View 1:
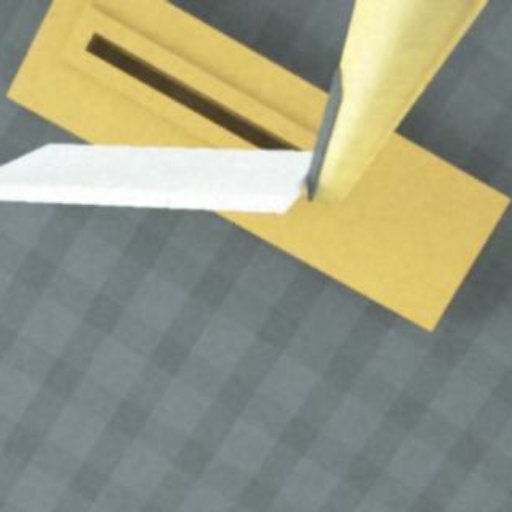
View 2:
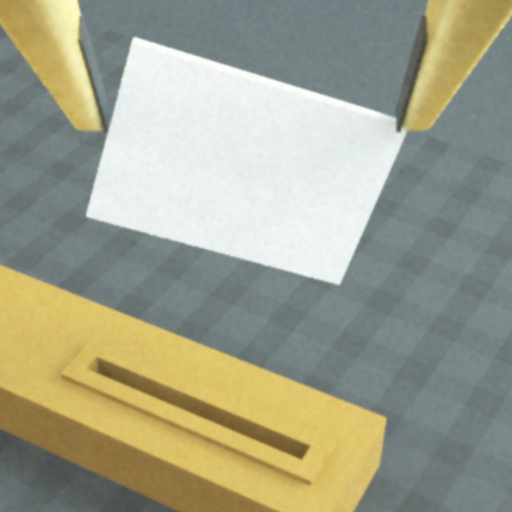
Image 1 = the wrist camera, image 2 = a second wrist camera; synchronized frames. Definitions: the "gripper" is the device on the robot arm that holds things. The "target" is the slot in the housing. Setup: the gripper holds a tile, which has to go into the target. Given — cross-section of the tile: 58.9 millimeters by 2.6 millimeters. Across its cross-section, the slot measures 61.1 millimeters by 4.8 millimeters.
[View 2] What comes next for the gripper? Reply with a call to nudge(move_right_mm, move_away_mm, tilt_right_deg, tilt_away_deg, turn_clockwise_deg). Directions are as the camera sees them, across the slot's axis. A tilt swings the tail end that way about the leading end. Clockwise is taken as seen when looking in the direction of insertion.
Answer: nudge(-6.7, -11.0, -19, -10, 28)
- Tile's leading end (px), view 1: (183, 154)
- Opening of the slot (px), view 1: (203, 105)
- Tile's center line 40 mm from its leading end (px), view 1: (119, 196)
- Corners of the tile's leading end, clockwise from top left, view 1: (50, 144), (326, 152), (326, 165), (50, 156)
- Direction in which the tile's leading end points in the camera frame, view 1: [0.31, -0.39, 0.87]
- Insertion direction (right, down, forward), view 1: [0.00, -0.23, 0.97]
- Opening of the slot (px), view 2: (194, 405)
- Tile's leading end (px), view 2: (215, 249)
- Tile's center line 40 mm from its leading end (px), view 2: (273, 85)
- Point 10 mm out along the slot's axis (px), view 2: (192, 378)
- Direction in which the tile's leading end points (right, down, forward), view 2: [-0.31, 0.79, 0.53]
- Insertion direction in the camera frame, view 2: [0.00, 0.71, 0.71]
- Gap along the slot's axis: 40.4 mm
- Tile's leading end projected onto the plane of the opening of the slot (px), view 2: (220, 371)
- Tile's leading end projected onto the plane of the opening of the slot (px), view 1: (177, 154)
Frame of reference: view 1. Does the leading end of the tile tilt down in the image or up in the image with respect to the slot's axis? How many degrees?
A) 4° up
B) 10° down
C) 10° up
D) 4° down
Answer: C
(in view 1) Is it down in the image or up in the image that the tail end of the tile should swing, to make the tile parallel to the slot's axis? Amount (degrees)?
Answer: Up, 10°
